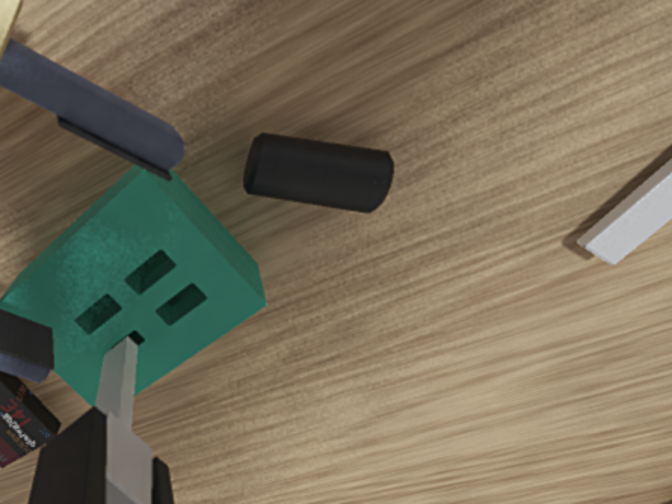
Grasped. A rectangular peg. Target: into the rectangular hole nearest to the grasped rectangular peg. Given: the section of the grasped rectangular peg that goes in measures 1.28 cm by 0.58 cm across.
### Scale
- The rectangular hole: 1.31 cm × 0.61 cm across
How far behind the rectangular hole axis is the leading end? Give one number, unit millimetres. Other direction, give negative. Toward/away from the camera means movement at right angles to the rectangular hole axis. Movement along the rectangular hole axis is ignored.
2.9

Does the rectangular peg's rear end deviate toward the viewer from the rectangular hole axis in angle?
Yes

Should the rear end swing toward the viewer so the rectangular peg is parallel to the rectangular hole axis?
No

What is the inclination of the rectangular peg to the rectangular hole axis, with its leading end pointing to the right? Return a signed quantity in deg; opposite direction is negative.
-3

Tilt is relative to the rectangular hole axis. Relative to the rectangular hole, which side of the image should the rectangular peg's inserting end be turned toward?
Right
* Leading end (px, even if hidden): [120, 350]
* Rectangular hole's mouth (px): [127, 344]
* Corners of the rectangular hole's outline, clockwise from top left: [110, 348], [134, 329], [145, 340], [121, 358]
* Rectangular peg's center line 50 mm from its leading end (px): [110, 431]
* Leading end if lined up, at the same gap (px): [127, 345]
